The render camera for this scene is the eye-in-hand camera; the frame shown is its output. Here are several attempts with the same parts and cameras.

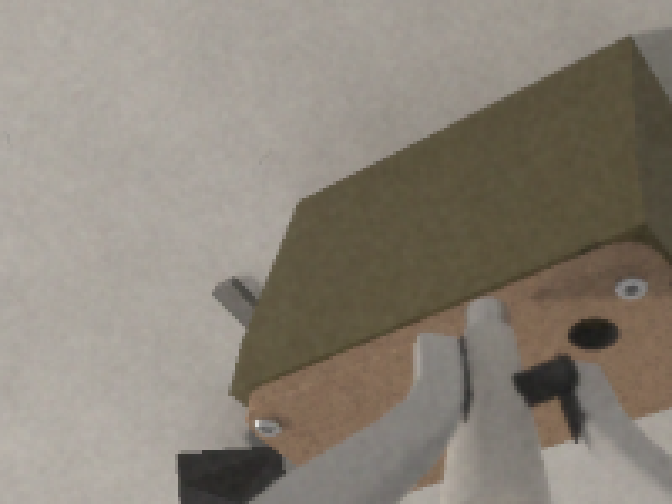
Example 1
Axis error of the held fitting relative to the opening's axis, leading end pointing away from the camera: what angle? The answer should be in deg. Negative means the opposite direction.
0.6
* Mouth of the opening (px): (593, 334)

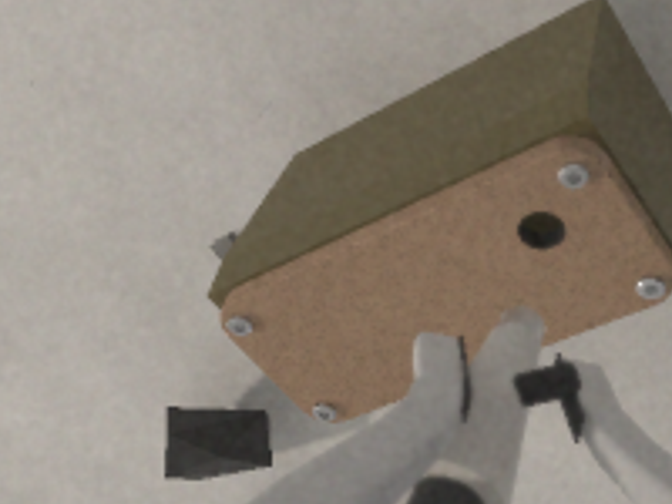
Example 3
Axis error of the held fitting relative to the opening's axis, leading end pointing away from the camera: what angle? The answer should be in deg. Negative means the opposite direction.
2.7
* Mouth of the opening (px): (541, 230)

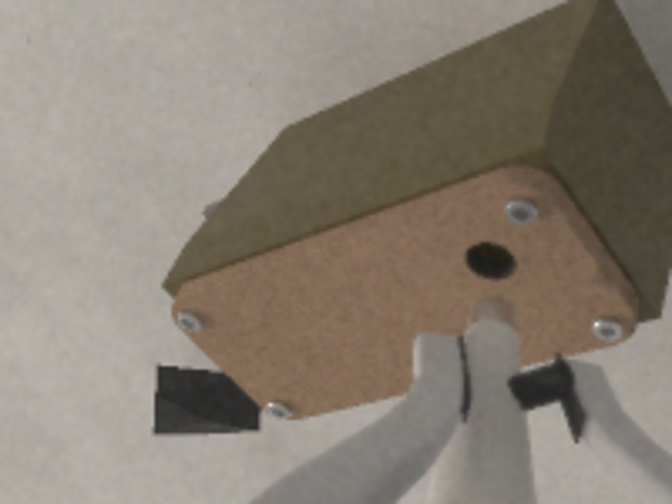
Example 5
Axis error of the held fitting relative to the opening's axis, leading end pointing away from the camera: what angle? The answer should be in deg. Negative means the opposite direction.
-0.4
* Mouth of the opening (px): (490, 261)

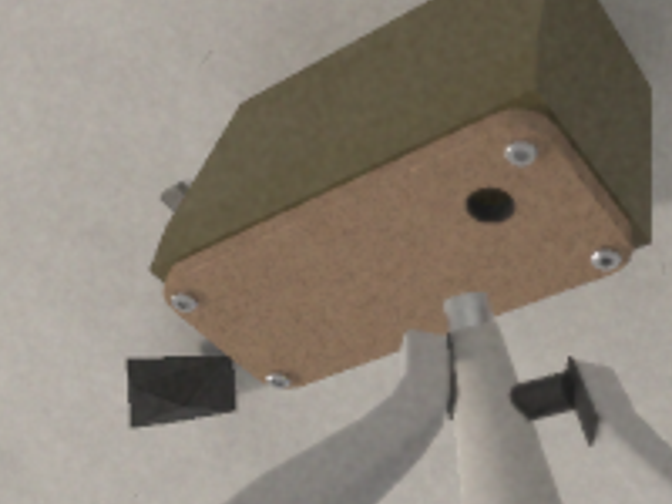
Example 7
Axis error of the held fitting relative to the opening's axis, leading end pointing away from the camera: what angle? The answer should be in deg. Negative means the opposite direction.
-29.8
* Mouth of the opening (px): (490, 205)

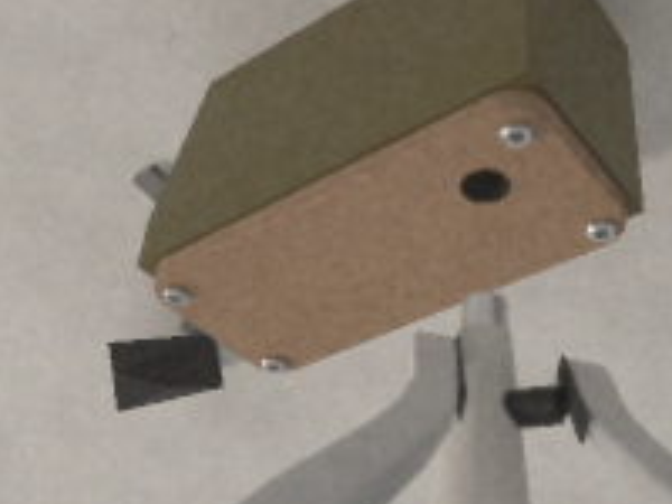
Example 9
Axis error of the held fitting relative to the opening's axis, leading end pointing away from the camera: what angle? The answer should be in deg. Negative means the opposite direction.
-17.9
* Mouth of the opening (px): (485, 186)

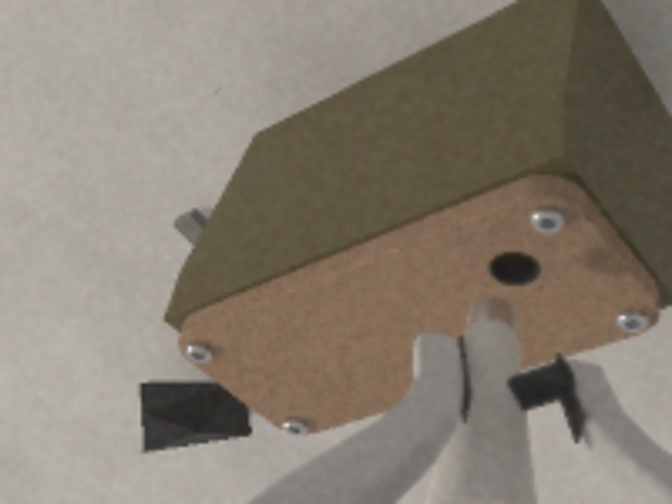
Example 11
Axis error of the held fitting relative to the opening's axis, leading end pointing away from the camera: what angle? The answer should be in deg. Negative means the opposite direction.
2.1
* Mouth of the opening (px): (514, 269)

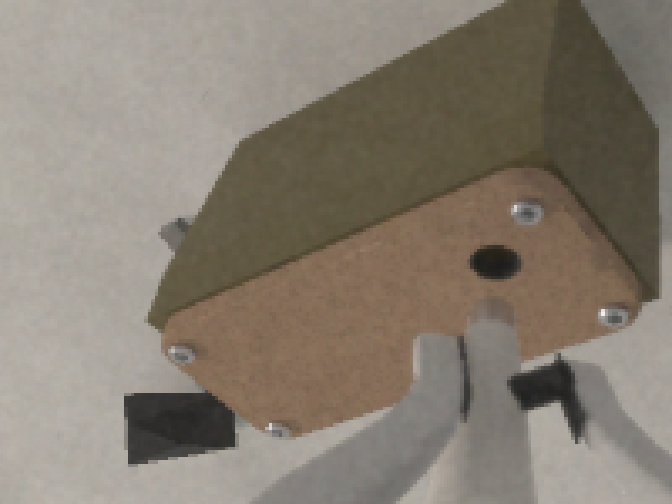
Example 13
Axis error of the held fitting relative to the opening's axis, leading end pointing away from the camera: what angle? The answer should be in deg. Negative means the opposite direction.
0.0
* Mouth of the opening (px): (495, 263)

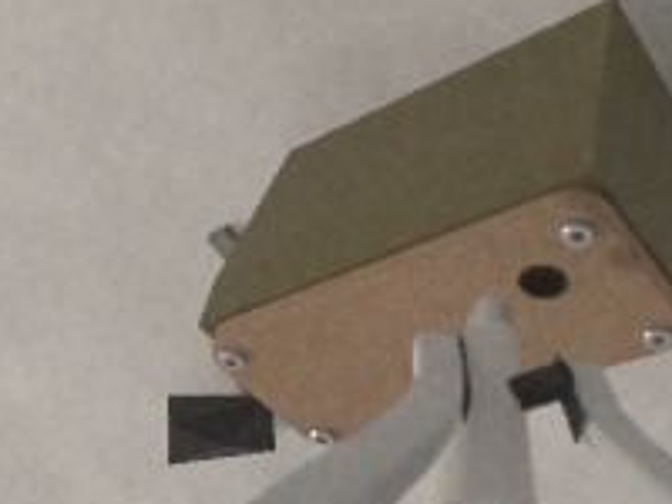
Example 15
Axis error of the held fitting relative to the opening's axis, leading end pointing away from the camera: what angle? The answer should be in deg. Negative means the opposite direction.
-0.3
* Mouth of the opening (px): (543, 282)
